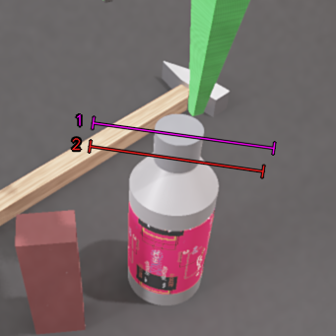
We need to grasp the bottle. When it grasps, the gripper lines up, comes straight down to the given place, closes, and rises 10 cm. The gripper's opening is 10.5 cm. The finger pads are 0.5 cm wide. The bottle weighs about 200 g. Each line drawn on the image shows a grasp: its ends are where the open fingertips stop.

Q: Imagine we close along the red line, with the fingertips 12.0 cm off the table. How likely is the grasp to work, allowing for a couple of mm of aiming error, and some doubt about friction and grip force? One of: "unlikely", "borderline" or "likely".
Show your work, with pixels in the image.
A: Open fingertips: (89, 146) and (263, 171)
Way in: clear.
The fingers overlap it by 2.2 cm from their tips.
Width at the pads: 2.7 cm
Once gripped, the pads press on it head-on.
Weight: about 200 g
Center of mass: (169, 224), 0.1 cm horizontally from the middle of where it's gripped
The pads can hold that.
Answer: likely
